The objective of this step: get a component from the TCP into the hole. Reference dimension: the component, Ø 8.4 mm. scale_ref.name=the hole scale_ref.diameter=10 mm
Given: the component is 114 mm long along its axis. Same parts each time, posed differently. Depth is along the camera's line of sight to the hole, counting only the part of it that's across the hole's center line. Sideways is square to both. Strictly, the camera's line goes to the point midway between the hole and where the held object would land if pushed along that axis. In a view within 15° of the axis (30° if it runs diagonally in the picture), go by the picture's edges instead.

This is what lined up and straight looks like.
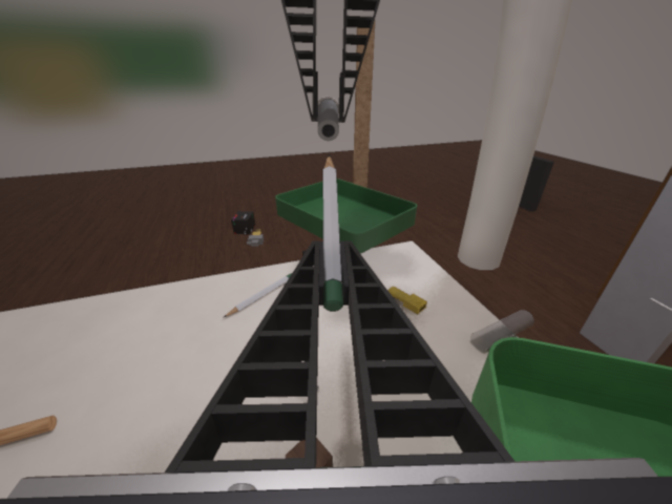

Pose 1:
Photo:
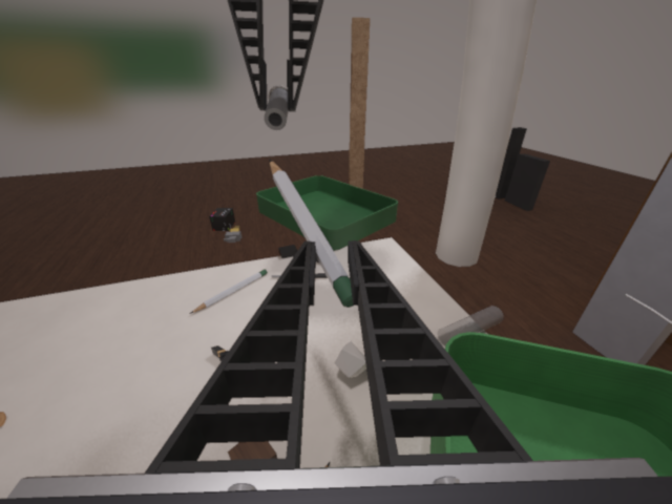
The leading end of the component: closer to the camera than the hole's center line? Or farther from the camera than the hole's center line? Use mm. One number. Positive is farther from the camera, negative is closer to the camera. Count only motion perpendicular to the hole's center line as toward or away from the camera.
5.9
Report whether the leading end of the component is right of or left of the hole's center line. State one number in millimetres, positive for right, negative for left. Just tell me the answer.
2.0
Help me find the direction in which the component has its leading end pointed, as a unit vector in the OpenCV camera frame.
[-0.42, -0.69, 0.59]

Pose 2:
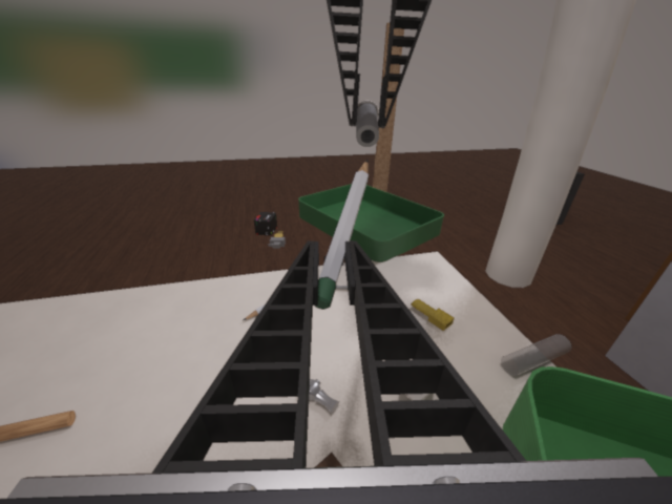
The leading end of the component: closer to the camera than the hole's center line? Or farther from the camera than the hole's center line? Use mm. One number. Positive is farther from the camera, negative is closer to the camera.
5.1
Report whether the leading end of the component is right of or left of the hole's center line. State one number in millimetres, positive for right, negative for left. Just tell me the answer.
-1.1
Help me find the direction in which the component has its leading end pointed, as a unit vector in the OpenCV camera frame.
[0.24, -0.71, 0.67]

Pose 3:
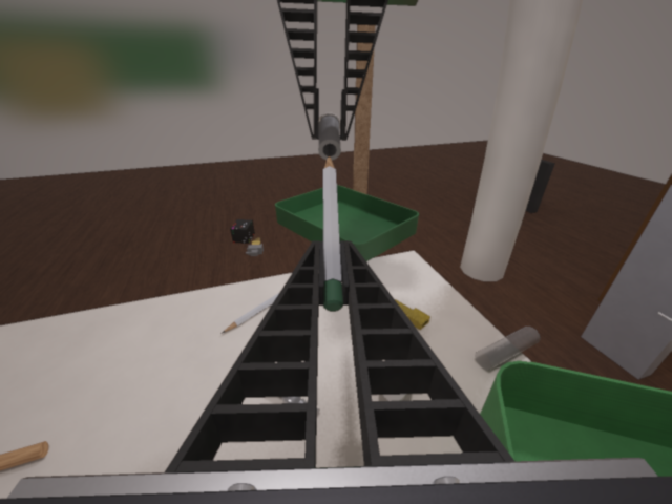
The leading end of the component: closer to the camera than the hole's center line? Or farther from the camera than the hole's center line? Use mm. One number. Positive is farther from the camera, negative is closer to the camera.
-5.0
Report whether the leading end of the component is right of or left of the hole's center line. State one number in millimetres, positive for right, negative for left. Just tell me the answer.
-0.6
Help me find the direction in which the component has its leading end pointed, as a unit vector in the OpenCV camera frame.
[-0.03, -0.75, 0.67]

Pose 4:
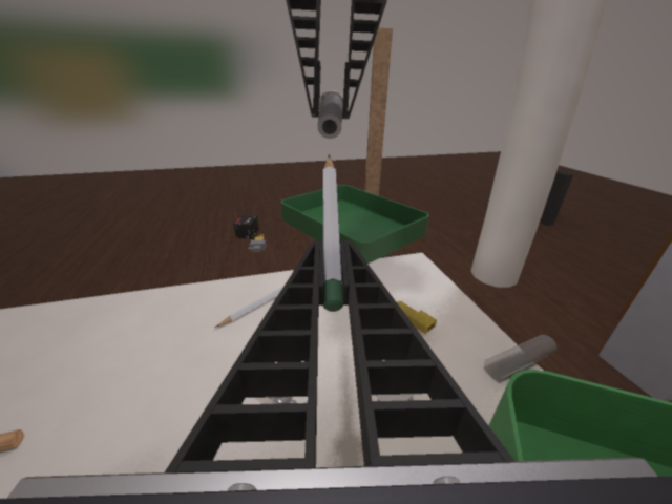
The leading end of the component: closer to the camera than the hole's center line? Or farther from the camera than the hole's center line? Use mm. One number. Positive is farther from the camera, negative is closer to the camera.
13.4
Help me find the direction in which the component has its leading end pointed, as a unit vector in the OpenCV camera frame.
[-0.03, -0.75, 0.67]

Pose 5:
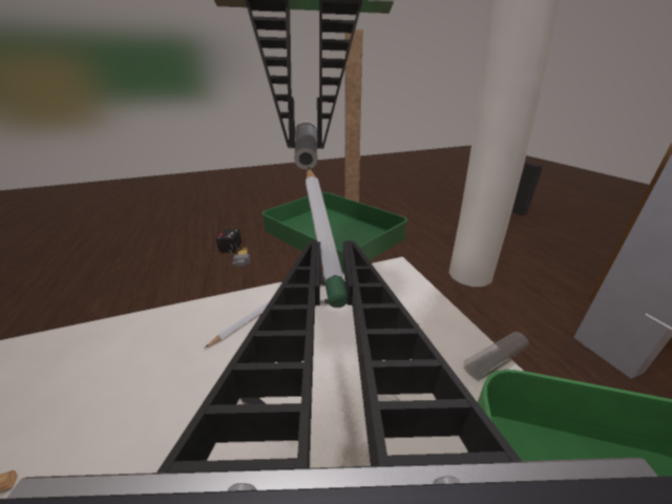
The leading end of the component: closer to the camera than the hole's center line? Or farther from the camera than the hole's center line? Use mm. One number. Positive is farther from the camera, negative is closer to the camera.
1.5
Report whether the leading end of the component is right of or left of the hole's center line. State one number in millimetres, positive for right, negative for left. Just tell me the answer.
1.9
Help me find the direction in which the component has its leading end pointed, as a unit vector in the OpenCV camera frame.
[-0.17, -0.67, 0.73]

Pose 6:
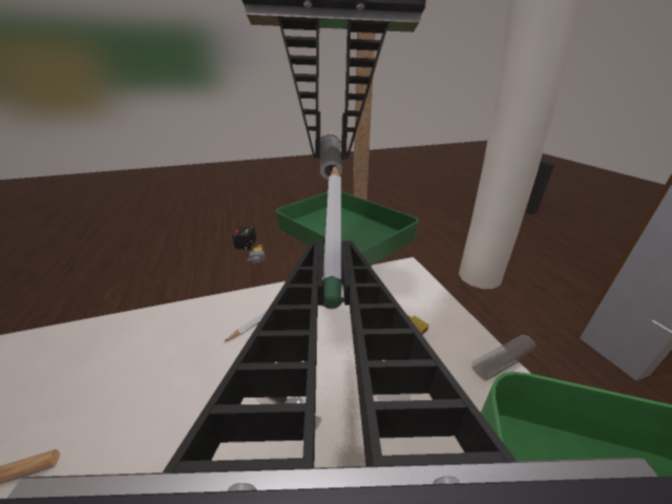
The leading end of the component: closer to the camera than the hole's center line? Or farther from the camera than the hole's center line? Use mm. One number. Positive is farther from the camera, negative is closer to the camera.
-11.8
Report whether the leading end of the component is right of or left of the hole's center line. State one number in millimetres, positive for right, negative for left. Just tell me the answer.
3.1
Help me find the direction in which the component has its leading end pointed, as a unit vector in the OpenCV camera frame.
[0.02, -0.69, 0.73]
